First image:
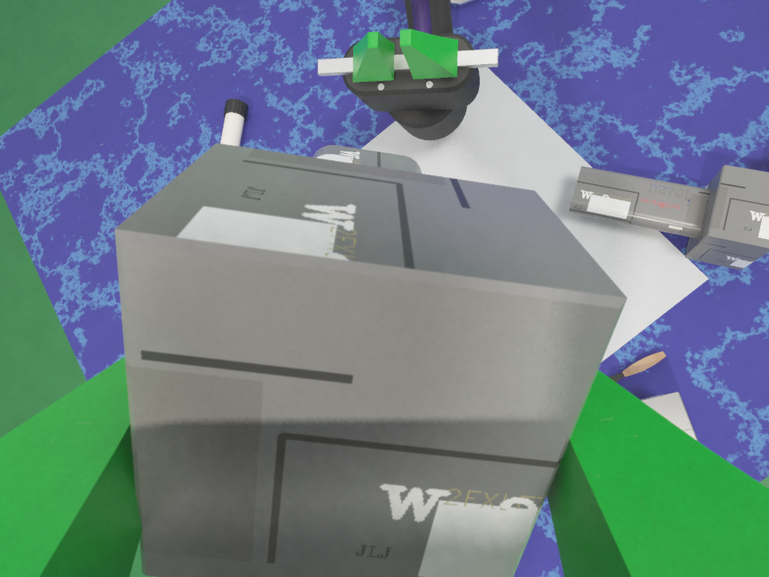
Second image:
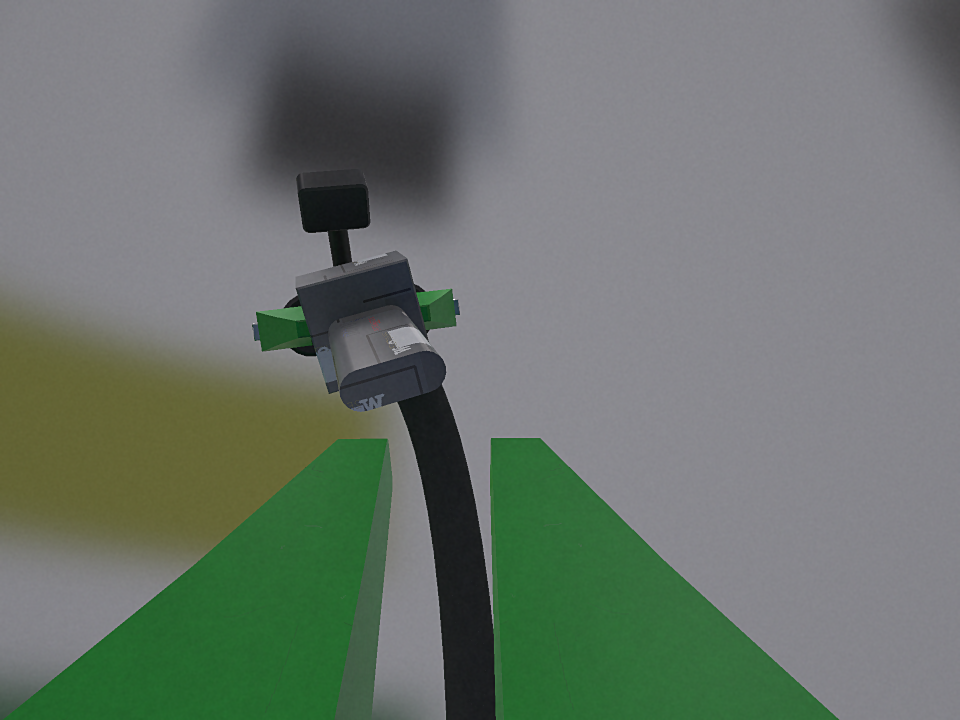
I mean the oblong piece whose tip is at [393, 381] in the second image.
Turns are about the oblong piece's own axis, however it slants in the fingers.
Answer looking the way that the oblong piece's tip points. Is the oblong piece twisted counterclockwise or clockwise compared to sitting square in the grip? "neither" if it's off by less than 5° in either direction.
clockwise

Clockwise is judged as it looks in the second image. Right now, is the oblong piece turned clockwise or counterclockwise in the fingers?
counterclockwise

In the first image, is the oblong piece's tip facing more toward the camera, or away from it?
away

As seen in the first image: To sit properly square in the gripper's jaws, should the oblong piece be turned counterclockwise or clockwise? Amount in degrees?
counterclockwise, 9°
